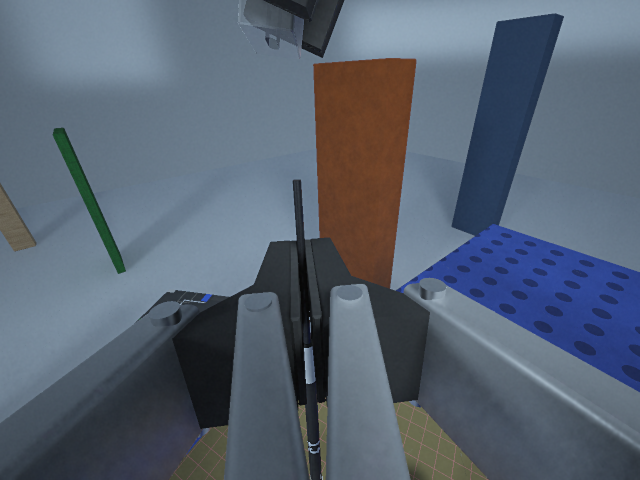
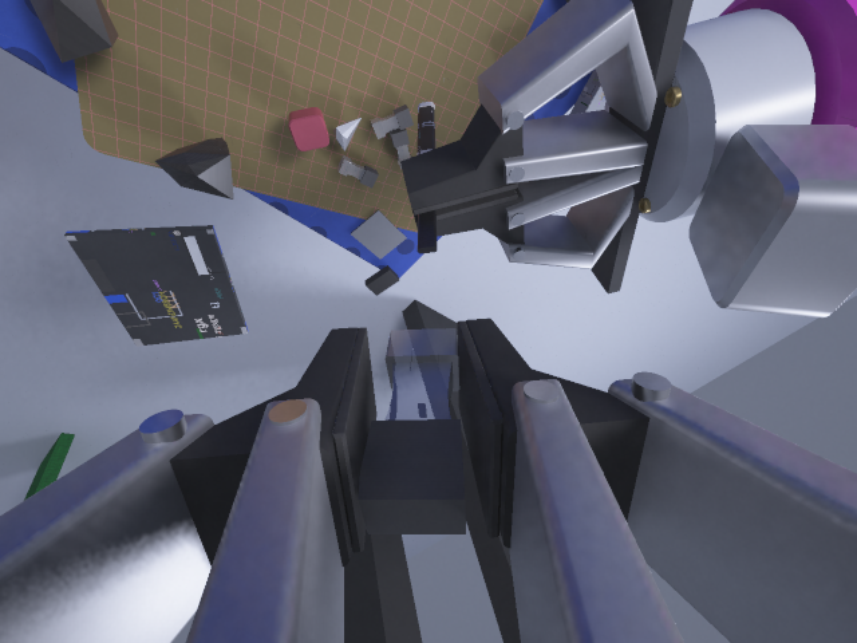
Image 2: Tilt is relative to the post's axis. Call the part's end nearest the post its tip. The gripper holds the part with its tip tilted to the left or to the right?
The tip is tilted to the right.
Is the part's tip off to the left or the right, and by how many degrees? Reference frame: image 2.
The right, 3.0°
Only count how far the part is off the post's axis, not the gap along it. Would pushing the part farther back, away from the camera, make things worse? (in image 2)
Yes
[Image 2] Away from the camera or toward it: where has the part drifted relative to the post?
Away from it
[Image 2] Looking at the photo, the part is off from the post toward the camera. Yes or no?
No
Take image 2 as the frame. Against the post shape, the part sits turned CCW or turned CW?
CW
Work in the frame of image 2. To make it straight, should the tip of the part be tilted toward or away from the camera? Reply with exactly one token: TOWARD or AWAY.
TOWARD
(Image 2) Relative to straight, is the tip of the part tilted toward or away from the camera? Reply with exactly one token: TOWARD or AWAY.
AWAY
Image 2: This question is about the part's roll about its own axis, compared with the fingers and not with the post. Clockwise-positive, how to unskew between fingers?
+3.0°
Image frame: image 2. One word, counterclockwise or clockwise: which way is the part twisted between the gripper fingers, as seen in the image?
counterclockwise
